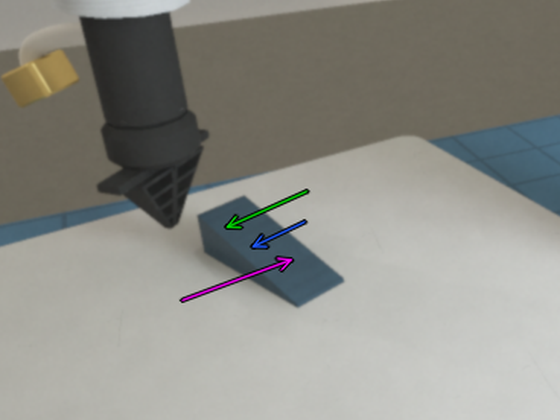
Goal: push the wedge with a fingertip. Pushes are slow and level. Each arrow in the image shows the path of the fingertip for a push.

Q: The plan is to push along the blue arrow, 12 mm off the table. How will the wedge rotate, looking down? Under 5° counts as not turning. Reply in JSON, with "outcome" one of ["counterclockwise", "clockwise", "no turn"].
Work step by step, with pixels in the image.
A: The push goes from (304, 221) to (253, 246).
In the image, it goes mostly left.
The center of mass is at (257, 246).
The push's line passes through the center of mass.
Pushing left, through the center of mass, slides it with almost no turn.
Answer: {"outcome": "no turn"}
